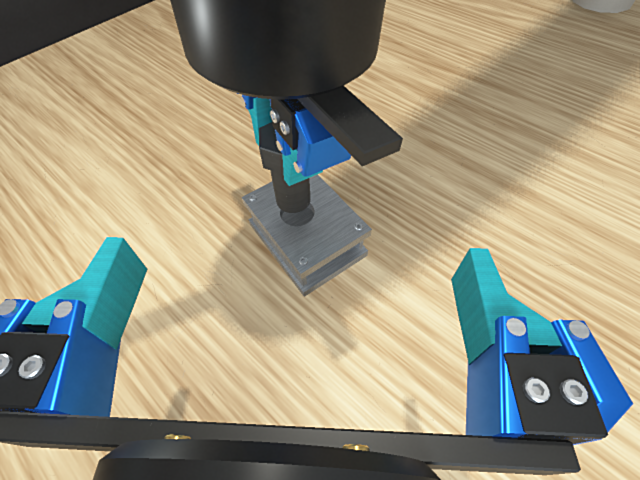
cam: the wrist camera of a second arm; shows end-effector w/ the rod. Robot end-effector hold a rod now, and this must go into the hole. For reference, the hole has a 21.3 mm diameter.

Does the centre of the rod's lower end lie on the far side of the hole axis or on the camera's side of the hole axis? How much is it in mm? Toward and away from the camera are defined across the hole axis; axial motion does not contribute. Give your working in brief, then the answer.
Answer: Tip at [293, 201], hole at [297, 212]
Gap along the axis ≈ 9.0 mm
Pushed straight in, it lands at [294, 210]
Its miss has a component of 1.6 px away from the camera
Scale that way ≈ 1.27 px/mm
Offset = 1.6 / 1.27 = 1.3 mm
So: Far side, 1.3 mm
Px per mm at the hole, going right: 1.6
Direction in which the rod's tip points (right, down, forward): [0.03, 0.56, 0.83]
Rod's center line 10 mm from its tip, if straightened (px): [292, 190]
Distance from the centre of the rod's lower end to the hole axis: 1.8 mm
